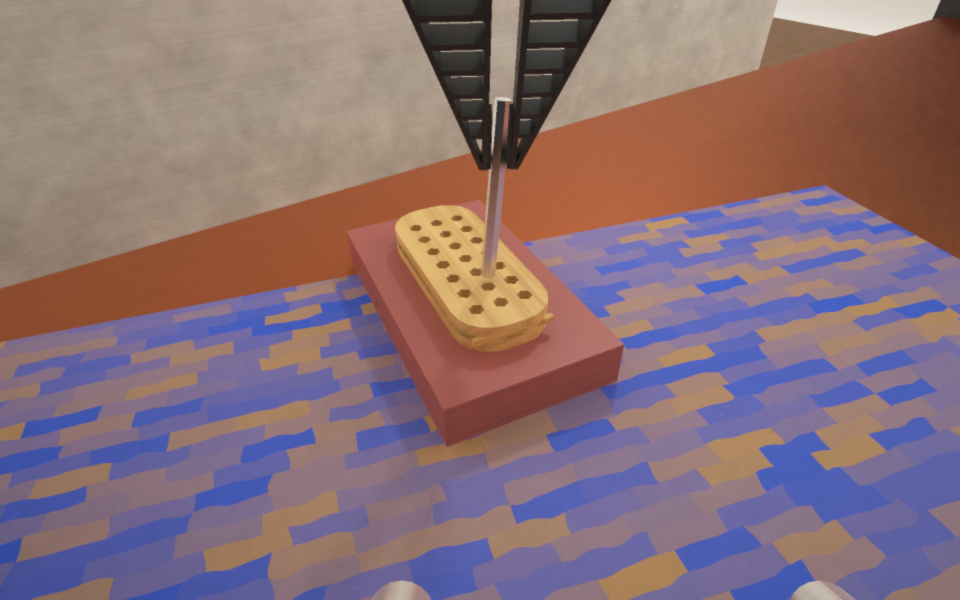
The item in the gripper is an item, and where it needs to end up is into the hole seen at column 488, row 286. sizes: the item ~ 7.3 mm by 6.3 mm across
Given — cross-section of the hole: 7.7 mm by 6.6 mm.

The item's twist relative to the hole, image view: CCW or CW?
CW
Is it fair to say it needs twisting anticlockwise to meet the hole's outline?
Yes
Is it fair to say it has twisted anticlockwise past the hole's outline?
No
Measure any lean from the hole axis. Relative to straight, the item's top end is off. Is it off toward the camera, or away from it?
away
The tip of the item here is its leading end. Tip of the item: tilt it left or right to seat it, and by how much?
Right by 5.0°
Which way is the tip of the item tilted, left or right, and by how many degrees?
Left, 5.0 degrees
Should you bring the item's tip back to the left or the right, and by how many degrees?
The right, 5.0°
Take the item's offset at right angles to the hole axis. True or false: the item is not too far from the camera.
False
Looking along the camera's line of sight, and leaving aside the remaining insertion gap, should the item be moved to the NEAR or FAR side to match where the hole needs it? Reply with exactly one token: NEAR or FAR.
NEAR
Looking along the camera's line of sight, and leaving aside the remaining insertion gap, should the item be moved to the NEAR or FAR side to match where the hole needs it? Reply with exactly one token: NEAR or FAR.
NEAR
